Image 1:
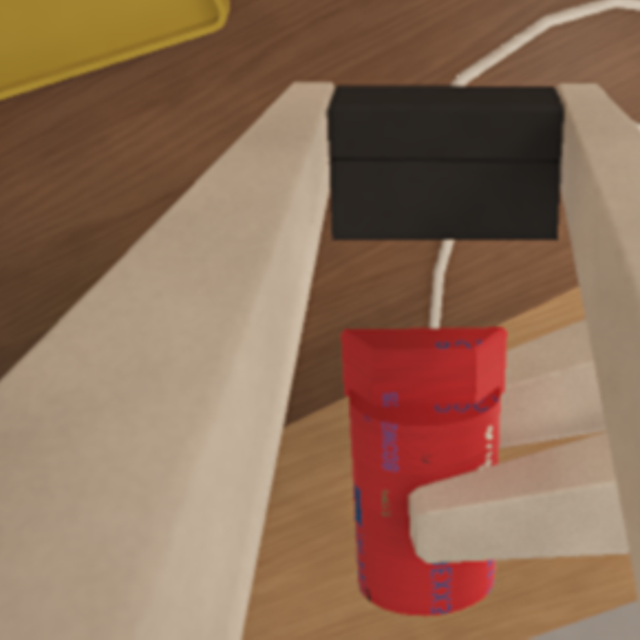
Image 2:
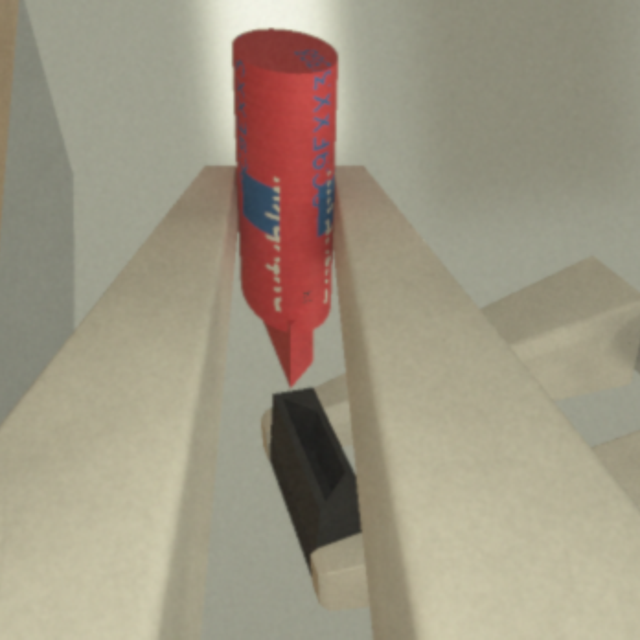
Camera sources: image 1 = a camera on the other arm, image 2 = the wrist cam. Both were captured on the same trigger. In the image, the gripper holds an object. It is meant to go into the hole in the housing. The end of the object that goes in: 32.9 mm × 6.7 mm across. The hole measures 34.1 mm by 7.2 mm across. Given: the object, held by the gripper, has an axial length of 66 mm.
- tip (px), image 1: (424, 338)
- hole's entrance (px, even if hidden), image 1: (445, 224)
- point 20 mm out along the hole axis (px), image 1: (444, 322)
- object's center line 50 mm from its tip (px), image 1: (426, 526)
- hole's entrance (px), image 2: (316, 442)
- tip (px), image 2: (285, 339)
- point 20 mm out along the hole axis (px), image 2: (322, 377)
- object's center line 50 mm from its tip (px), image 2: (284, 131)
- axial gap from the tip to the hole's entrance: 0.0289 m
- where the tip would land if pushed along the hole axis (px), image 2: (279, 436)
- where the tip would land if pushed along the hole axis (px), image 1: (423, 204)
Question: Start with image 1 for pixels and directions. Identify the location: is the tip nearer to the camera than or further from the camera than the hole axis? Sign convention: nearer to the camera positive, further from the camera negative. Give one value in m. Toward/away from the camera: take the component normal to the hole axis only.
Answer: -0.0081
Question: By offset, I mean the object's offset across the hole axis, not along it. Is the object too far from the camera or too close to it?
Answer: Too far from the camera, by 8.1 mm.
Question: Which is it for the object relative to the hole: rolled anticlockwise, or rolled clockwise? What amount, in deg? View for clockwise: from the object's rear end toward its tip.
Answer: clockwise, 1°
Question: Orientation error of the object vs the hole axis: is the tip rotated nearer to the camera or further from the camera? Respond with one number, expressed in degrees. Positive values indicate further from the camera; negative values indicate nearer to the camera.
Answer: -3
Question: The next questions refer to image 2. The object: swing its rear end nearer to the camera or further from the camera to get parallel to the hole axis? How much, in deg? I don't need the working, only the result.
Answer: further, 1°
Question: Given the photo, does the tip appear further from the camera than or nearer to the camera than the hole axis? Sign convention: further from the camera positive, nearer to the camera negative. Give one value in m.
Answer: +0.0009
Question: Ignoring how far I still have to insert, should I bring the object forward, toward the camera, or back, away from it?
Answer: I should bring it forward.
